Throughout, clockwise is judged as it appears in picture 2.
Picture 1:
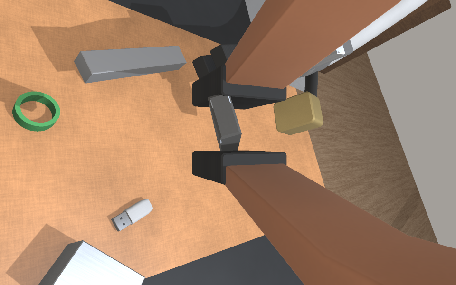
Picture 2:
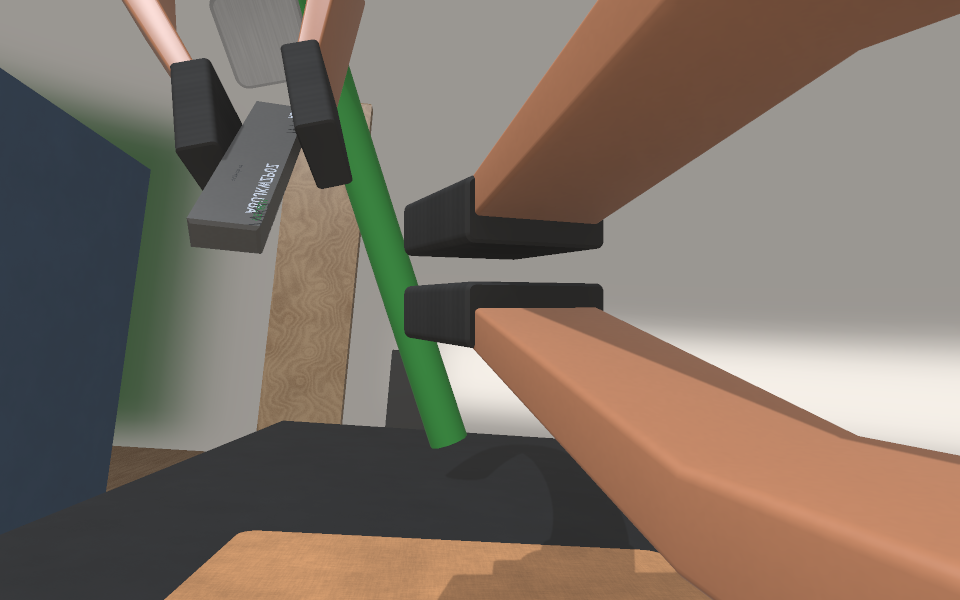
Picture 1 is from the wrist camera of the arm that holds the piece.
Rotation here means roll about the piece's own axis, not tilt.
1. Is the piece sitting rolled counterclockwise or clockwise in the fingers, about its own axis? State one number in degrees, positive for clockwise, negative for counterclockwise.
16.3

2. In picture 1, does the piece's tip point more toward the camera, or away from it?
Away
